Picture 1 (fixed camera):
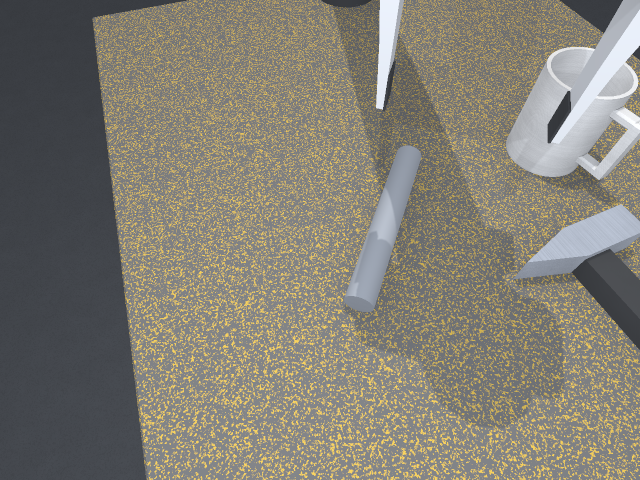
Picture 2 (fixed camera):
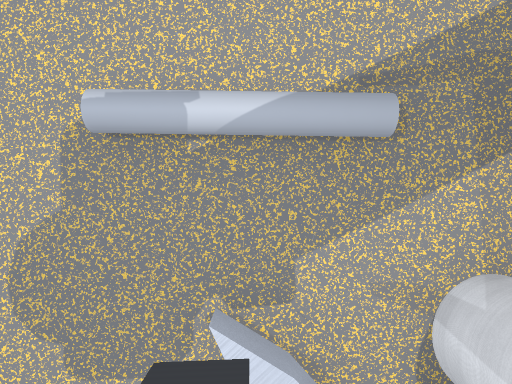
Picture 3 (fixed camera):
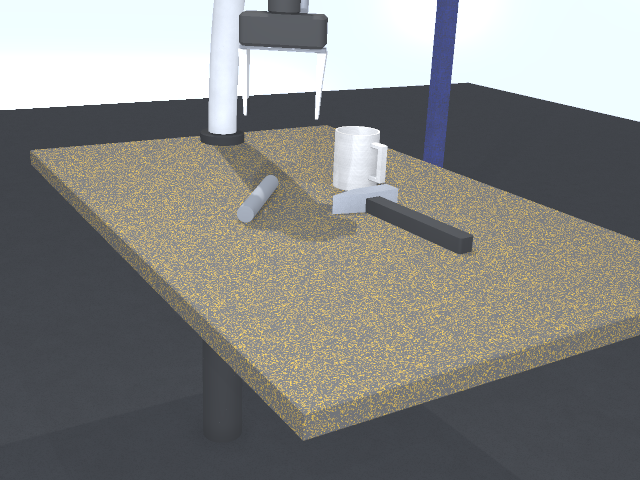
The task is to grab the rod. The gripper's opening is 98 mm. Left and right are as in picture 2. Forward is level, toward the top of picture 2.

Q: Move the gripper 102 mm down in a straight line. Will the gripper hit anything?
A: No.
